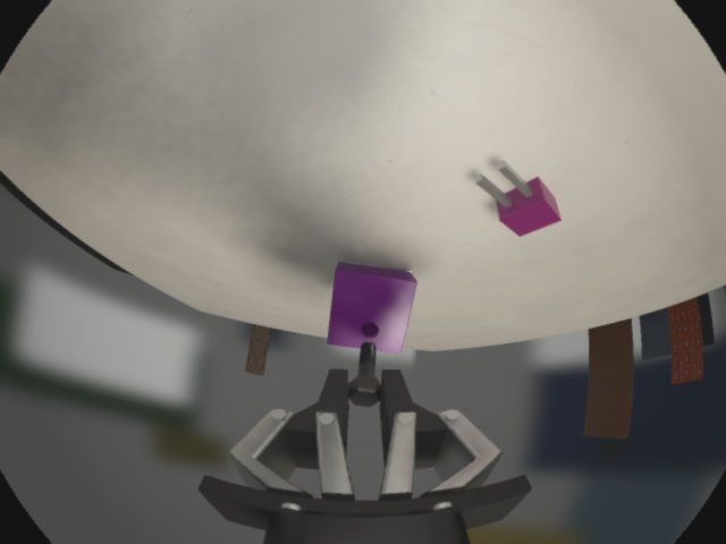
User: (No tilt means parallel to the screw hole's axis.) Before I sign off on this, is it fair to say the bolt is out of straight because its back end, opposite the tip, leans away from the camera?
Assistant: Yes
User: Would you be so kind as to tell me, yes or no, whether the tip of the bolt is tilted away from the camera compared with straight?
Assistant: No
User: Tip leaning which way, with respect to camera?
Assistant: Toward the camera.
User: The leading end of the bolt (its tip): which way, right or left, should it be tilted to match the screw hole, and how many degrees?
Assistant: Left, 4°
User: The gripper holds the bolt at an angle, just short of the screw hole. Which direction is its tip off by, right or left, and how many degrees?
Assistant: Right, 4 degrees
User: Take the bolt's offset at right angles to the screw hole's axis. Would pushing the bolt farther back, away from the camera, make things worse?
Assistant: Yes
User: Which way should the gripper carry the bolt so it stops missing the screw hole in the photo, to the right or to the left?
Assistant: It should carry it to the right.
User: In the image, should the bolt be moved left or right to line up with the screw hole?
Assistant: Right
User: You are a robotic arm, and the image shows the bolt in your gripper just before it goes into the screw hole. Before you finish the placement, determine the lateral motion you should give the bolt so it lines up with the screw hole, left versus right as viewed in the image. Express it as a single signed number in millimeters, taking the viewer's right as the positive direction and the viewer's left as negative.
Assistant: +1.0 mm
